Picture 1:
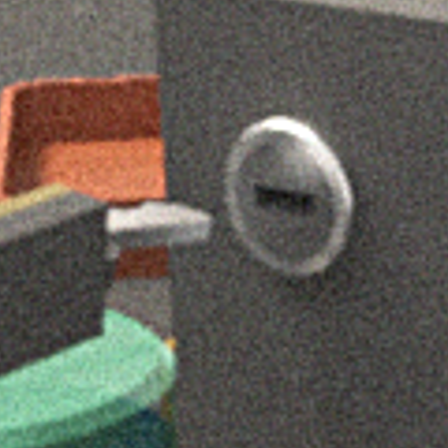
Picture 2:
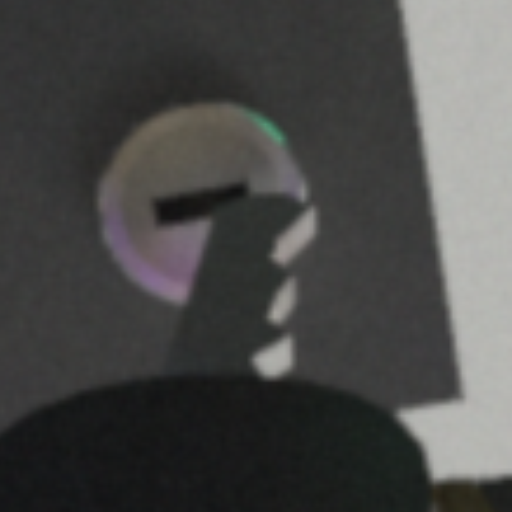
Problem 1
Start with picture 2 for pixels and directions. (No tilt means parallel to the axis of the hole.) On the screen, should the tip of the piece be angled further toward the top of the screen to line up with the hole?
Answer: No
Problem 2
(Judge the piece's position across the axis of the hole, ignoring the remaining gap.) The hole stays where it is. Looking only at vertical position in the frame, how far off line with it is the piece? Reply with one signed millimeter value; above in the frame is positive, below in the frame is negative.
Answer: +1.4 mm
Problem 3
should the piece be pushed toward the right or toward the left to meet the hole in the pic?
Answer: toward the left
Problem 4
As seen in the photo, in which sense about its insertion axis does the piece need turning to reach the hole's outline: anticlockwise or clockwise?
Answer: anticlockwise
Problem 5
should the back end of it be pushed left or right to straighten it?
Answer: right
